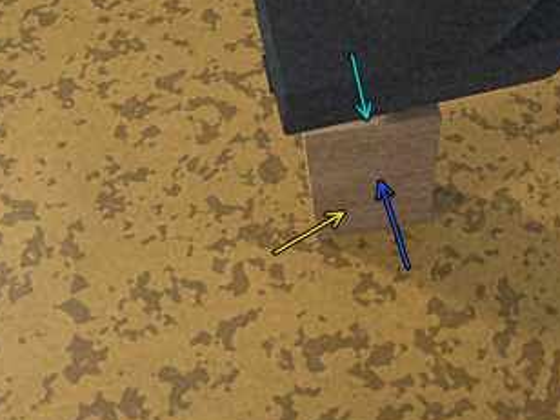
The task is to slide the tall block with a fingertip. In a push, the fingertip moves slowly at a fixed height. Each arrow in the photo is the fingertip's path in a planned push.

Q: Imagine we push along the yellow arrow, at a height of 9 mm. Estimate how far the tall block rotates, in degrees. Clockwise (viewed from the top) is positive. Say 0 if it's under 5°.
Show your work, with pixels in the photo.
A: The push goes from (275, 252) to (342, 213).
In the photo, it goes mostly right.
The center of mass is at (368, 158). Projected to the push's height, it's at (368, 197).
The push's line passes through the center of mass.
Pushing right, through the center of mass, slides it with almost no turn.
Answer: 0
